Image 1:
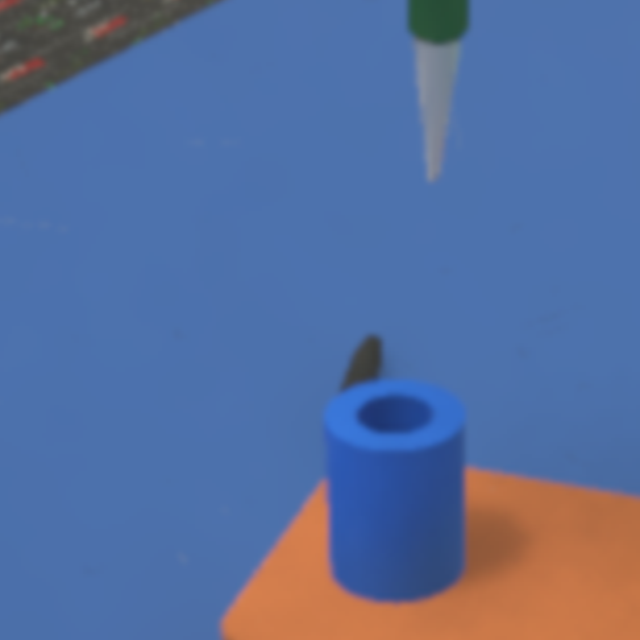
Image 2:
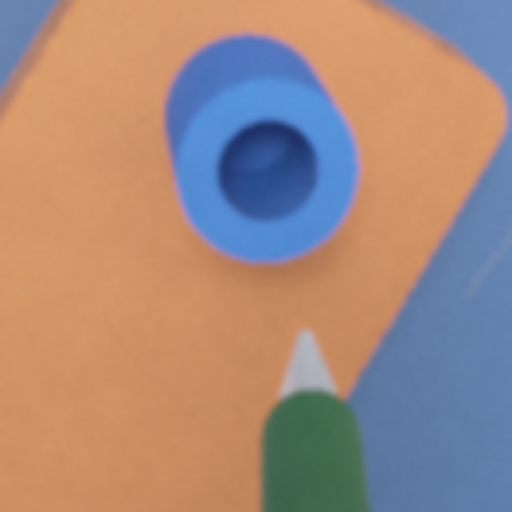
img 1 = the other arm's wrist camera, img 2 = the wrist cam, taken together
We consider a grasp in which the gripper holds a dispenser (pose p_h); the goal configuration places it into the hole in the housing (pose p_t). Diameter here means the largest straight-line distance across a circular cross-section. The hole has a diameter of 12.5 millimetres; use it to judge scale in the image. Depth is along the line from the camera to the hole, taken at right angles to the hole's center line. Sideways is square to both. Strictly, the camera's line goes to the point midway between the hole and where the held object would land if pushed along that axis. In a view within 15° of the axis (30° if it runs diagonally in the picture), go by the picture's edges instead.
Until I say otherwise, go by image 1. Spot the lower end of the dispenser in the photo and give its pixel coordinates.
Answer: [433, 179]
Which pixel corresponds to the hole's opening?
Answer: [395, 414]
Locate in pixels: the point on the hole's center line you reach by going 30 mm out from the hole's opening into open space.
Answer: [392, 245]
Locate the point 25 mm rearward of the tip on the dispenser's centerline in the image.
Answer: [437, 29]
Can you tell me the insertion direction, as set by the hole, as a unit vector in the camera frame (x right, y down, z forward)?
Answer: [-0.03, 0.88, 0.47]
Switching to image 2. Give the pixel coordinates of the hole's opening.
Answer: [267, 170]
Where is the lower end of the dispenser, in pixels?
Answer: [305, 337]
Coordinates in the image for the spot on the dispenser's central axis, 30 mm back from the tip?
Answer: [312, 460]
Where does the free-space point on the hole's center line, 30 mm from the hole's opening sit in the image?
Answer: [297, 243]
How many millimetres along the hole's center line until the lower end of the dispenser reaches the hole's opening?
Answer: 40.8 mm
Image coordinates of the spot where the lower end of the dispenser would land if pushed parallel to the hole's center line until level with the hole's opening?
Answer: [263, 222]
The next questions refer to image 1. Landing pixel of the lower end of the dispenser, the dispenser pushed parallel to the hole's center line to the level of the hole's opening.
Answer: [434, 410]
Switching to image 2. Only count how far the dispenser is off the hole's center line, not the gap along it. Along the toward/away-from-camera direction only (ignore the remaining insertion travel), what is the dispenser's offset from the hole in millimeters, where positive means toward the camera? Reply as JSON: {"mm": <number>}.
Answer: {"mm": -5.8}
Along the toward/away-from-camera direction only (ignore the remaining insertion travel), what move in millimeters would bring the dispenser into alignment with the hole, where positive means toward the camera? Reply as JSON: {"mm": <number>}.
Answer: {"mm": 5.8}
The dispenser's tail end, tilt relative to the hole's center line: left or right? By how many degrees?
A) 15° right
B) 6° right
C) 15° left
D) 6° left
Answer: D
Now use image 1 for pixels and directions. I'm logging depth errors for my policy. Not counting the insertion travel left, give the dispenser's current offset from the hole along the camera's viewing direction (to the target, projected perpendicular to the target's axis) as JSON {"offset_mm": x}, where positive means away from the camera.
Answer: {"offset_mm": 0.9}
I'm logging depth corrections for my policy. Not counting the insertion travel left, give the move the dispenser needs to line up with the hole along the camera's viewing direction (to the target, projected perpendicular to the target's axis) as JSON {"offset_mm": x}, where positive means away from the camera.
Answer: {"offset_mm": -0.9}
